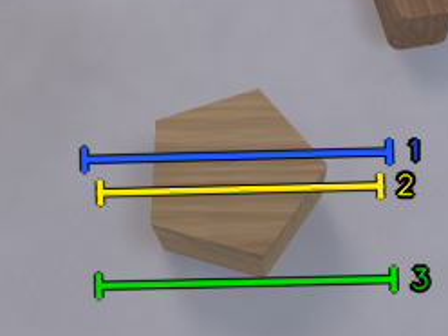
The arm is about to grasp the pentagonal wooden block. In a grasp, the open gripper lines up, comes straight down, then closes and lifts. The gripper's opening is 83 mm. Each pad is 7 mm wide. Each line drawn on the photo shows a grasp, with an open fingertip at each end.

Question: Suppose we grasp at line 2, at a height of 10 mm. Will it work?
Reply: Yes.
